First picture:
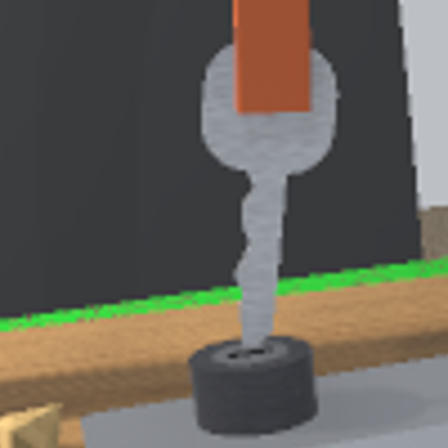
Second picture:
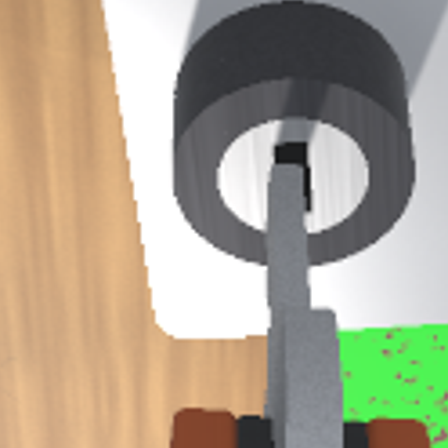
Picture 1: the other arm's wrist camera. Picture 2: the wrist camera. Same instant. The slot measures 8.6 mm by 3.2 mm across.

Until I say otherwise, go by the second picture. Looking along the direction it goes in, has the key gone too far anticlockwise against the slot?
No
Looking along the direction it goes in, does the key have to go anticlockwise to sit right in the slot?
Yes
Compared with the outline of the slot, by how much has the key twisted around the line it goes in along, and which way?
Clockwise, 10.1°.
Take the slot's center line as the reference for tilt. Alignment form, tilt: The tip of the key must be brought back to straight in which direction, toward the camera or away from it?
The tip must be brought back 11.0° toward the camera.
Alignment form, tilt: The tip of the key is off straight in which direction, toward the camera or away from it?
The tip is off straight by 11.0° away from the camera.
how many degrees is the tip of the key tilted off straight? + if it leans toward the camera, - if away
-11.0°
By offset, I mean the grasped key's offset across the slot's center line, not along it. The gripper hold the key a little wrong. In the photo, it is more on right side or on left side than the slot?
Left side
